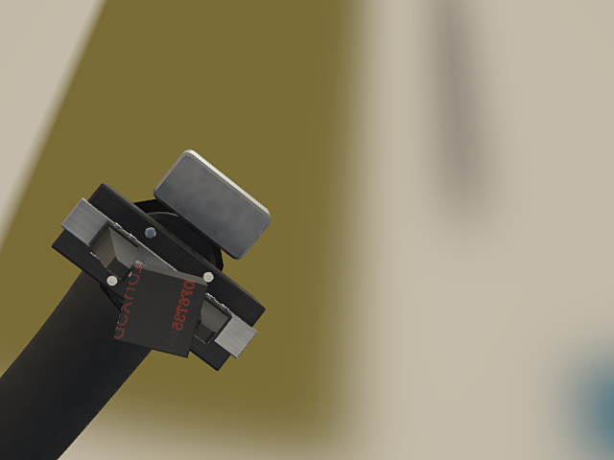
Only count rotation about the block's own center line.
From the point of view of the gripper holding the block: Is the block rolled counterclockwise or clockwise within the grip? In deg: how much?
23 degrees clockwise
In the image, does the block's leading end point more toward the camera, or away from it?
Toward
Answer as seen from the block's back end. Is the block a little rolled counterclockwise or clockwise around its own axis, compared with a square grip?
Clockwise
